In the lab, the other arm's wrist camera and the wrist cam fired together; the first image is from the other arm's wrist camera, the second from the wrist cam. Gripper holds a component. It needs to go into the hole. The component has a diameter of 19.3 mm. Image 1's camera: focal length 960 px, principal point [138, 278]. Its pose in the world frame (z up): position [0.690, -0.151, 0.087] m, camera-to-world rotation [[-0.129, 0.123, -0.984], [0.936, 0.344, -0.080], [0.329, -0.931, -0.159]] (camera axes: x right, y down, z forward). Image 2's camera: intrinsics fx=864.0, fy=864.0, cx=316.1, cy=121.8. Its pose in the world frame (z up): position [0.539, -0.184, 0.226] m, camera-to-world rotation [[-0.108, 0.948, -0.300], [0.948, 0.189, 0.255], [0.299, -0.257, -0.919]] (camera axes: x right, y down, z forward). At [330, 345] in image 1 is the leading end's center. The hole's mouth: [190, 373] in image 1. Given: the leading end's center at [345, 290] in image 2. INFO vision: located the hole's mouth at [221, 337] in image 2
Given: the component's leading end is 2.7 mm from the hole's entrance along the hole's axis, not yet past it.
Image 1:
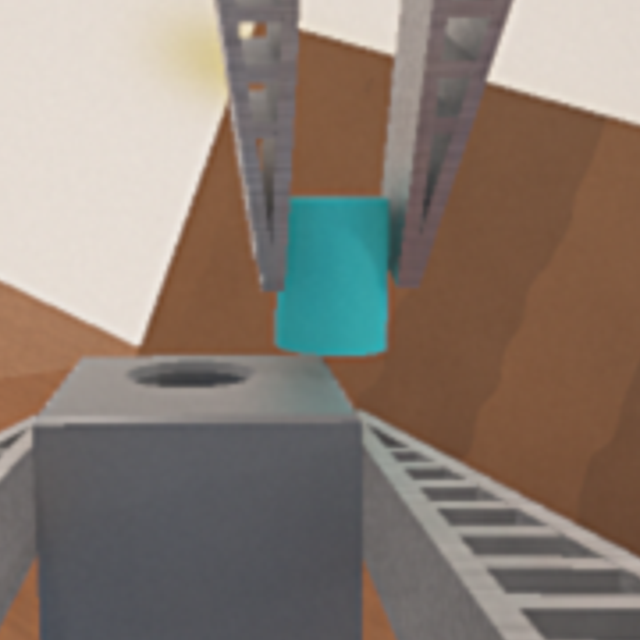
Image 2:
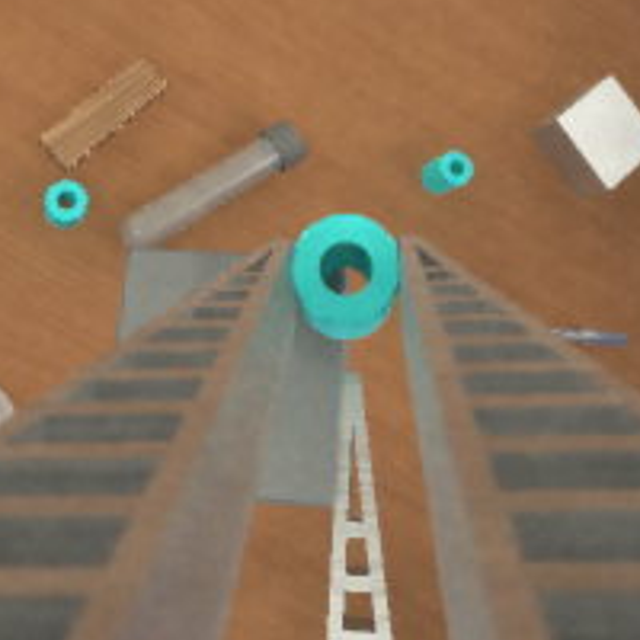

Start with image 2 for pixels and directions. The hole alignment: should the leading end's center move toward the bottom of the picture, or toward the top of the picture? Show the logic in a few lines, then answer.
Leading end at [345, 290], hole at [221, 337]
Gap along the axis ≈ 2.7 mm
Pushed straight in, it lands at [346, 292]
Its miss has a component of 44.5 px toward the top of the picture
Scale that way ≈ 5.02 px/mm
Offset = 44.5 / 5.02 = 8.9 mm
Answer: Down
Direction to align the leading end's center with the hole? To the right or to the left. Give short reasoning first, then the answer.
Leading end at [345, 290], hole at [221, 337]
Gap along the axis ≈ 2.7 mm
Pushed straight in, it lands at [346, 292]
Its miss has a component of 124.3 px to the right
Scale that way ≈ 4.91 px/mm
Offset = 124.3 / 4.91 = 25.3 mm
Answer: Left
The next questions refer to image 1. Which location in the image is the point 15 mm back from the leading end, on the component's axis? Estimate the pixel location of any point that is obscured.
[332, 262]
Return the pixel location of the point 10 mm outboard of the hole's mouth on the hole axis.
[189, 315]
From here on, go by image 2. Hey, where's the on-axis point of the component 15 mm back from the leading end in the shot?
[345, 278]
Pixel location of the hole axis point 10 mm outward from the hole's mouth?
[212, 332]
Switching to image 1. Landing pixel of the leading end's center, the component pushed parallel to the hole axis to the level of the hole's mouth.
[330, 360]
